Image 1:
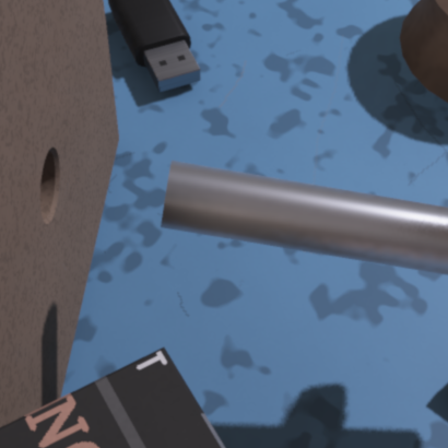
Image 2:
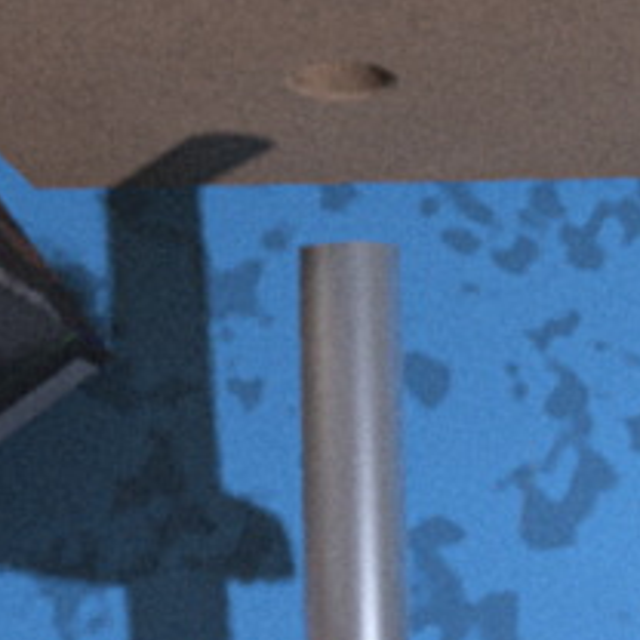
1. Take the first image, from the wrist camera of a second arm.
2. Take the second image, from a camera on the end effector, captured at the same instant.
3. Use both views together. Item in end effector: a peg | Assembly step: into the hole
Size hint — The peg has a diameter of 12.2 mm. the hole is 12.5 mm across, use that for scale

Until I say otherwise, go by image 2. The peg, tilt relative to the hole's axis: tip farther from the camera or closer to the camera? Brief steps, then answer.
If it were straight, the peg would be seen about 77° from end-on
It's seen about 84° from end-on
Its tail end leans 84 - 77 = 7° farther from the camera, so its tip points closer to the camera
Answer: Closer

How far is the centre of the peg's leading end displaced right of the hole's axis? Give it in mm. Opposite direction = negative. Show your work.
Tip at (348, 247), hole at (341, 81)
Gap along the axis ≈ 21.0 mm
Pushed straight in, it lands at (347, 81)
Its miss has a component of 5.8 px right
Scale that way ≈ 8.12 px/mm
Offset = 5.8 / 8.12 = 0.7 mm
Answer: 0.7
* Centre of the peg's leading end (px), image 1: (166, 194)
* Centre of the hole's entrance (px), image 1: (50, 185)
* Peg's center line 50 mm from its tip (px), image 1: (435, 239)
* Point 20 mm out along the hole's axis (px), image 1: (159, 196)
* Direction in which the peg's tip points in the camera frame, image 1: [-0.99, -0.16, -0.05]
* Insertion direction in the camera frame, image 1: [-0.99, -0.10, 0.05]
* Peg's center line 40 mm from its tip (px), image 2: (355, 589)
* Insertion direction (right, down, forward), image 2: [-0.02, -0.97, 0.23]
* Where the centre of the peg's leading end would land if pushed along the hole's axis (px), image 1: (51, 182)
